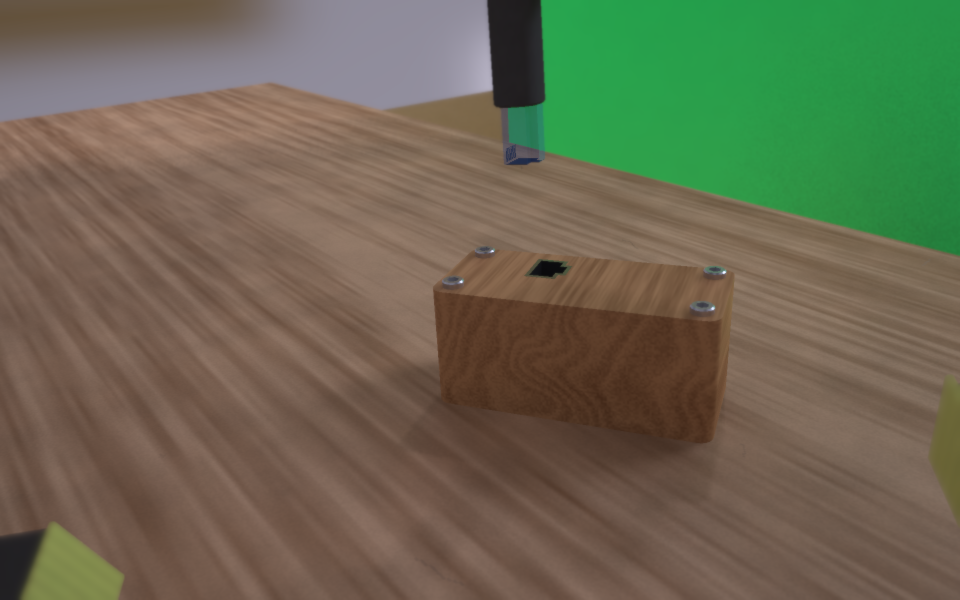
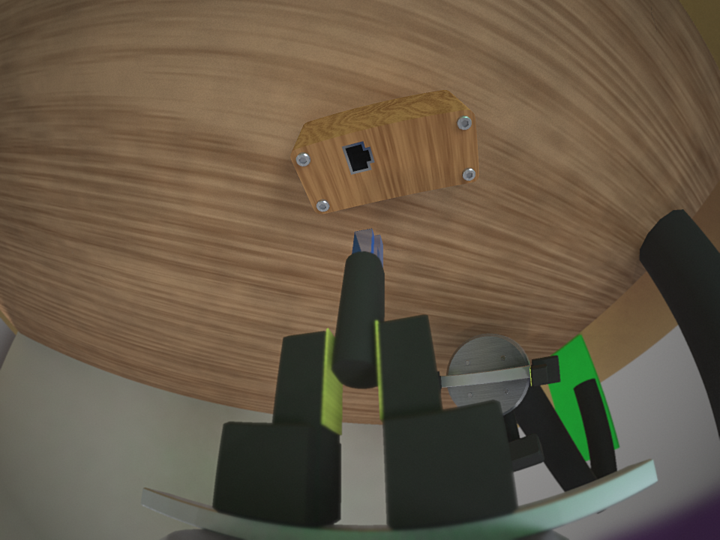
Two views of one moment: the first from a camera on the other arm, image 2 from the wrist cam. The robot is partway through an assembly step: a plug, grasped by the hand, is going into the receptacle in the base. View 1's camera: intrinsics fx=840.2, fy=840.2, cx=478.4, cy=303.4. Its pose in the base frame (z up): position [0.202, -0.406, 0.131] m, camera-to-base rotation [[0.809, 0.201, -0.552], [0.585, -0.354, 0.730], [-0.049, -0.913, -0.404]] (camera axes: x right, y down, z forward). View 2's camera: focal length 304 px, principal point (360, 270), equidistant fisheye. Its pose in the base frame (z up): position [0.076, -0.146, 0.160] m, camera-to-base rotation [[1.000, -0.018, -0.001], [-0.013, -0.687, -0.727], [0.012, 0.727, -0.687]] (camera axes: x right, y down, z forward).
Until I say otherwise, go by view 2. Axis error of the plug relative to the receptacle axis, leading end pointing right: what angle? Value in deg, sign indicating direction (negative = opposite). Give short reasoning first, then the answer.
Leading end at (367, 241)
50 mm back along its center line: (358, 360)
If it were straight, that would be at (372, 366)
The difference has a component of 13.6 px left
At about 3.78 px/mm, that's 13.6 / 3.78 = 3.6 mm
Its back end leans asin(3.6 / 50) = 4° that way, so its leading end points right
Final answer: 4

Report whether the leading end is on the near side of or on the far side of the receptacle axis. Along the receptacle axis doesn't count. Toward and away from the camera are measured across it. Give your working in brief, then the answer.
View 2: leading end at (367, 241), receptacle at (357, 158)
View 1: leading end at (522, 161), receptacle at (546, 268)
Let g be the gap along the axis, d the offset away from view 2's camera, and s the offset to the right in view 2
s ≈ 3.1 mm
In view 2 it looks 30.9 mm out along the axis: 0.43 g + 0.9 d - 0.02 s = 30.9
In view 1 it looks 29.0 mm out along the axis: 0.93 g - 0.32 d - 0.19 s = 29.0
Solving: g = 37.5 mm, d = 16.5 mm
Final answer: Far side

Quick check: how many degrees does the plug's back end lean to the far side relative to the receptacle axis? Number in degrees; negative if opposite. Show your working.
Leading end at (367, 241)
50 mm back along its center line: (358, 360)
If it were straight, that would be at (372, 366)
The difference has a component of 5.1 px to the near side
At about 1.62 px/mm, that's 5.1 / 1.62 = 3.1 mm
Its back end leans asin(3.1 / 50) = 4° that way, so its leading end points to the far side
Final answer: -4

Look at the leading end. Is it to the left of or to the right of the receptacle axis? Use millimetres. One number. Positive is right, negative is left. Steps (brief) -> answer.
Leading end at (367, 241), receptacle at (357, 158)
Gap along the axis ≈ 37.4 mm
Pushed straight in, it lands at (364, 189)
Its miss has a component of 6.9 px right
Scale that way ≈ 2.21 px/mm
Offset = 6.9 / 2.21 = 3.1 mm
Final answer: 3.1

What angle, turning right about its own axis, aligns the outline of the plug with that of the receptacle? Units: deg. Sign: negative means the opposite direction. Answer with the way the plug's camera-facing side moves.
0
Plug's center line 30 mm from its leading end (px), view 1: (516, 44)
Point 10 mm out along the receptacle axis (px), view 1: (546, 237)
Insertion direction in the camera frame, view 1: [0.05, 0.91, 0.40]
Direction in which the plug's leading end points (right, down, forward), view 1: [0.07, 0.95, 0.32]
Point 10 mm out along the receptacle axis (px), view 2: (357, 168)
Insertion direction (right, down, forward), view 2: [-0.01, -0.73, 0.69]
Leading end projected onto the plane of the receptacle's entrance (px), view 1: (526, 289)
